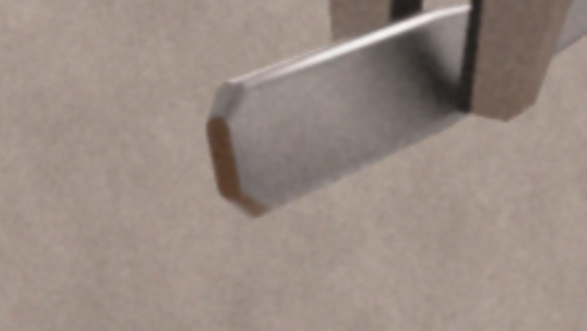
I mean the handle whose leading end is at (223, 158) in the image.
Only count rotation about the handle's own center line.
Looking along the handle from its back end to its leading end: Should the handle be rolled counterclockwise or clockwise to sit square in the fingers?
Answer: Counterclockwise

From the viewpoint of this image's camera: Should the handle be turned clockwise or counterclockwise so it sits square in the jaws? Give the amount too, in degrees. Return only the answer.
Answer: Clockwise, 19 deg

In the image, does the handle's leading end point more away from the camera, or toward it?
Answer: Toward

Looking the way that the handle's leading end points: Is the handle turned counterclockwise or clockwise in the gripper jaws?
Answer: Clockwise

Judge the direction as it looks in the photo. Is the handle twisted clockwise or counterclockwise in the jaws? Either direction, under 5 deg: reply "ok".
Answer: Counterclockwise
